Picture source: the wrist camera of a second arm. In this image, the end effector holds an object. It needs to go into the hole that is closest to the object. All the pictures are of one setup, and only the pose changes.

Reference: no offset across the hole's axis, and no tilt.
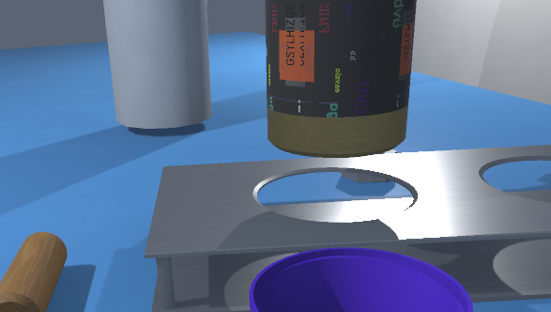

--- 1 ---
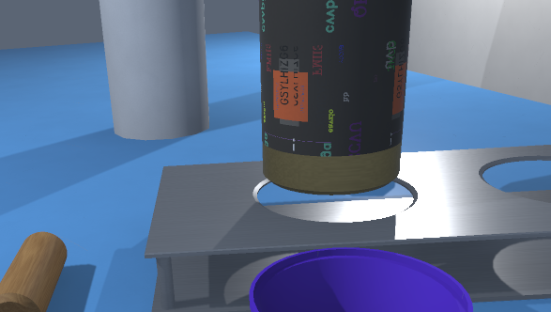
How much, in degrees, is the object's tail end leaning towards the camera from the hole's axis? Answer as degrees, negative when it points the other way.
0

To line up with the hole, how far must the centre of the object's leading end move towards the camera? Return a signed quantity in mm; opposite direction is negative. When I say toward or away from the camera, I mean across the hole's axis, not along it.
-3.6

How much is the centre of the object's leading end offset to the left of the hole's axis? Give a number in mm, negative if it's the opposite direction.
1.7

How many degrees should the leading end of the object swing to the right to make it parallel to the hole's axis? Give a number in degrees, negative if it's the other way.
0
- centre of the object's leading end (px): [329, 174]
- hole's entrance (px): [333, 191]
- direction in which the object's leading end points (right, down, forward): [0.06, 0.92, 0.38]

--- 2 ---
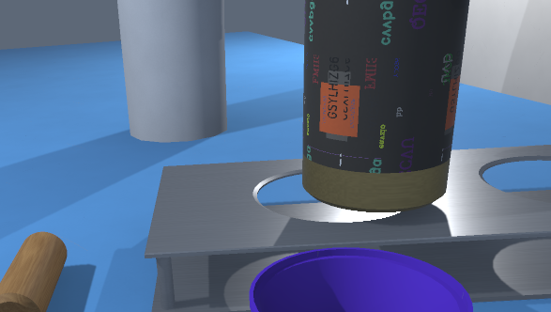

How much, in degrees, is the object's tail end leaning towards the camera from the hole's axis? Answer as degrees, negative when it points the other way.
1

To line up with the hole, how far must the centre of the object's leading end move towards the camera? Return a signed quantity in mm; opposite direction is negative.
-9.9

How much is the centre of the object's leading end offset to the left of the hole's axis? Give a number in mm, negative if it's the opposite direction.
-14.4

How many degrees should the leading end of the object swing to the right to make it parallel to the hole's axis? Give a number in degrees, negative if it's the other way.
1
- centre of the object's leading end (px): [371, 188]
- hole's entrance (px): [333, 191]
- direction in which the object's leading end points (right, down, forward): [0.05, 0.92, 0.40]

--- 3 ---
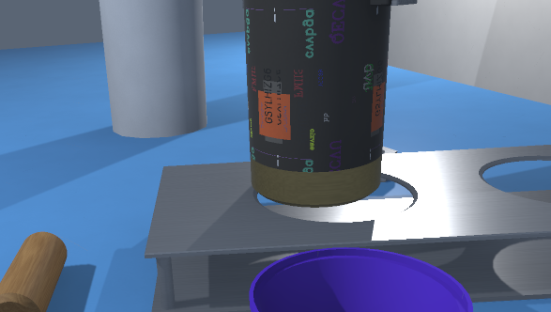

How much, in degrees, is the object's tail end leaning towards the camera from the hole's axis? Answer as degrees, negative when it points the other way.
2

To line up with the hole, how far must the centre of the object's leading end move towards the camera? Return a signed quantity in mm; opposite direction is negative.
5.1

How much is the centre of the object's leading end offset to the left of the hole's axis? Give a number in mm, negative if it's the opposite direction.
7.4

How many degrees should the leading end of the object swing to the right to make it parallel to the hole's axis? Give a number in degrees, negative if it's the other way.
0
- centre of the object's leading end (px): [314, 184]
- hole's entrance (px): [333, 191]
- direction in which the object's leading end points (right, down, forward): [0.07, 0.90, 0.42]

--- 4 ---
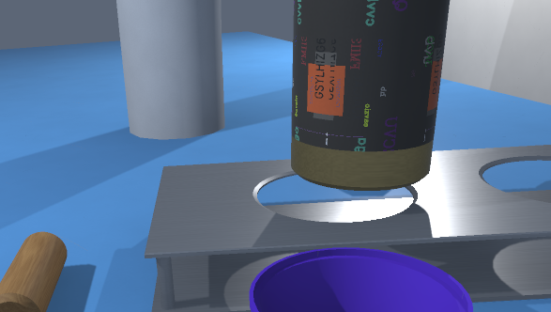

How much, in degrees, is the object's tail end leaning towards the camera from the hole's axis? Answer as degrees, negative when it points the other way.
0

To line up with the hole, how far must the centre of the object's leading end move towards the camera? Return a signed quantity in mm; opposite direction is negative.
-2.1

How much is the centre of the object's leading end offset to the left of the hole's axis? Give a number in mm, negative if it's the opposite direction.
-9.2

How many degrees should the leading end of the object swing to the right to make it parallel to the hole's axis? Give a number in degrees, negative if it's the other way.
1
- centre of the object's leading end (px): [358, 170]
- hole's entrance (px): [333, 191]
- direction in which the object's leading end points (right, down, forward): [0.03, 0.92, 0.38]

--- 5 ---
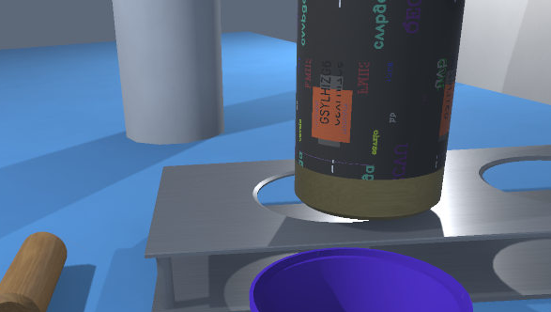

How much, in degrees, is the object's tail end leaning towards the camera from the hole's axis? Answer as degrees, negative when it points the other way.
0

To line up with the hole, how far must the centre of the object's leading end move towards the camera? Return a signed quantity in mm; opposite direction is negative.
-15.5

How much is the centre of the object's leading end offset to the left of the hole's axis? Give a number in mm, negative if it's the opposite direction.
-11.9

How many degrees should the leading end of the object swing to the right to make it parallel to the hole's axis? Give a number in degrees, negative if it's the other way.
1
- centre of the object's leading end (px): [365, 195]
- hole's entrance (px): [333, 191]
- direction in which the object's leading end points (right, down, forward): [0.04, 0.92, 0.38]

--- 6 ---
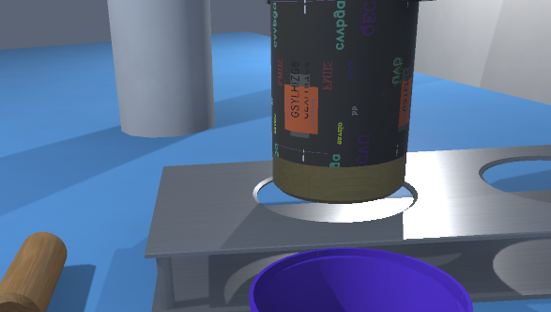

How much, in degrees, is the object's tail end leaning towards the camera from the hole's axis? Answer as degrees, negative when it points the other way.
0

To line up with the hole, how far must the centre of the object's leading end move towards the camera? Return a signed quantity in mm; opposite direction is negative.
3.9

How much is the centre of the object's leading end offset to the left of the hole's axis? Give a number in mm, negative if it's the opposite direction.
-1.4

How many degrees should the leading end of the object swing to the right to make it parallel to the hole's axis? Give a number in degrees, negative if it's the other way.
0
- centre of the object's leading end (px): [337, 183]
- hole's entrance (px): [333, 191]
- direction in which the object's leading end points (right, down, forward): [0.05, 0.92, 0.39]

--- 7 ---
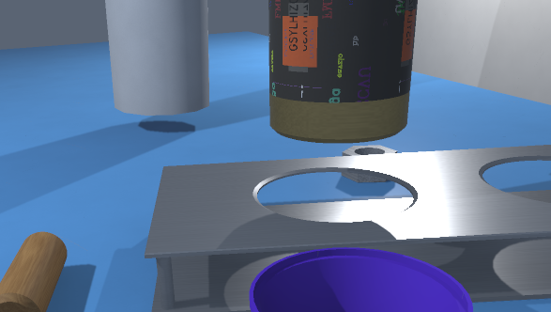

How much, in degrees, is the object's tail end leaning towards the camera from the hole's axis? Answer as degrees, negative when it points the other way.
0

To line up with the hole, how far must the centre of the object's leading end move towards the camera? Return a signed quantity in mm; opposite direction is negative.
3.6

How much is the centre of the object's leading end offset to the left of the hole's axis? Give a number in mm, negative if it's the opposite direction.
-0.5

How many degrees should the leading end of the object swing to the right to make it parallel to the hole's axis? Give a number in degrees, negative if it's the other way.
0
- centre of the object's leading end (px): [336, 127]
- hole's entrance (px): [333, 191]
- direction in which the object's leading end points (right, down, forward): [0.05, 0.92, 0.39]
